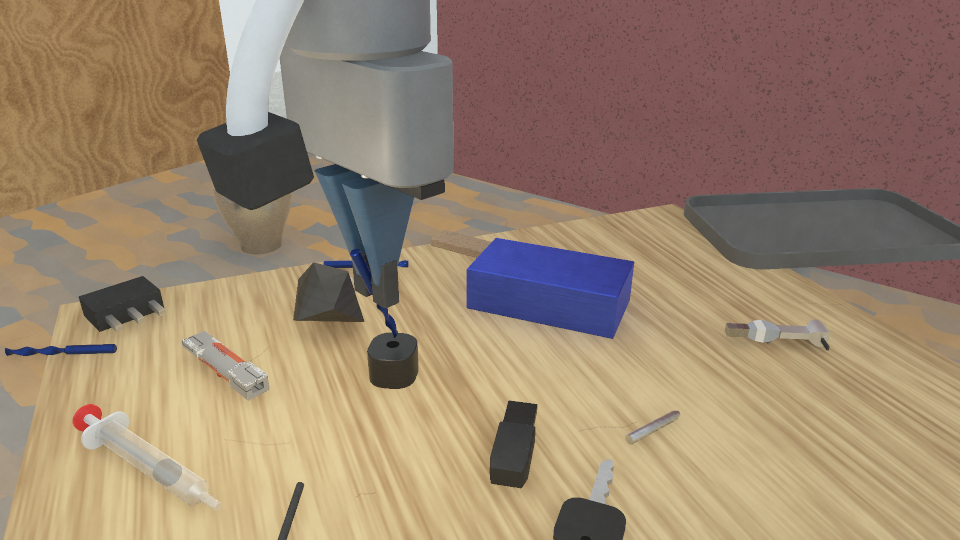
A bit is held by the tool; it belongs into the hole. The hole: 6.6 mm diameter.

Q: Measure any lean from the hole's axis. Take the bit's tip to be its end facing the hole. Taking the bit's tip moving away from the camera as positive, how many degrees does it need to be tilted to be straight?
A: -12.4°

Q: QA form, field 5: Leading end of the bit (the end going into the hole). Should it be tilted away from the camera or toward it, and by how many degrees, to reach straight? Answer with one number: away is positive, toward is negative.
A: -12.4°

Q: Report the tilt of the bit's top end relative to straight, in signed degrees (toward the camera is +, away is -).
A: +12.4°

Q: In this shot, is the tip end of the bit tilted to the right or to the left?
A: It's tilted to the right.

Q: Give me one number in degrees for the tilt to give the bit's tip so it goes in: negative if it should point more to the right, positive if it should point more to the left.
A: +16.9°

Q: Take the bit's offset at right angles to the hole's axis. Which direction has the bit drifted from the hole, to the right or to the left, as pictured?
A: It has drifted to the right.

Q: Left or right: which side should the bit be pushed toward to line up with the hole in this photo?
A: left

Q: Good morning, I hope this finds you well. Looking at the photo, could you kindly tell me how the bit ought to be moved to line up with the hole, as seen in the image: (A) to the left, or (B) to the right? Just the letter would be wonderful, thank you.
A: A
